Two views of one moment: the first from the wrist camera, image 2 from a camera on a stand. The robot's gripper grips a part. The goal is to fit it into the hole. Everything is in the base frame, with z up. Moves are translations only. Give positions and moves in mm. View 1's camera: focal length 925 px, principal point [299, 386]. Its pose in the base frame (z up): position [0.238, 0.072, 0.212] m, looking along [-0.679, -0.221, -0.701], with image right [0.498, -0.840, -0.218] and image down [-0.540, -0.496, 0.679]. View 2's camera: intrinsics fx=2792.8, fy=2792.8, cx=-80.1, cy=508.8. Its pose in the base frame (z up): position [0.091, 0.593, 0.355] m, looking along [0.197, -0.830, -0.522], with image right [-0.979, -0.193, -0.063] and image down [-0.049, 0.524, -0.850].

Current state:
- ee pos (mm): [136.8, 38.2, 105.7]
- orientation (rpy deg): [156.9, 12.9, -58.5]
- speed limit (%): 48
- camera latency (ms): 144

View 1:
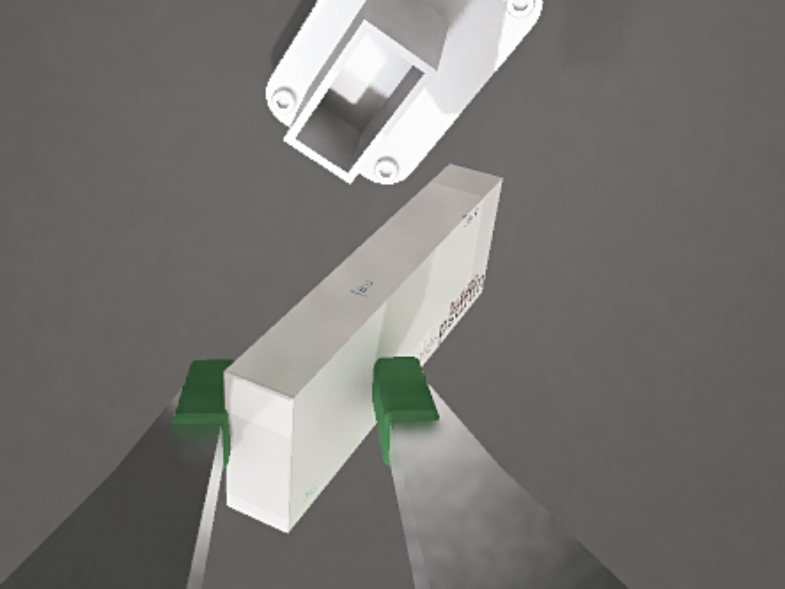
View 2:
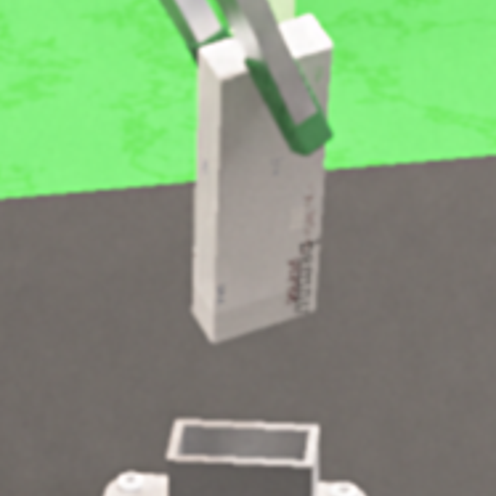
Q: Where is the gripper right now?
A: [136.8, 38.2, 105.7]
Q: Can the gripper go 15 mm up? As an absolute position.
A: [136.8, 38.2, 120.7]
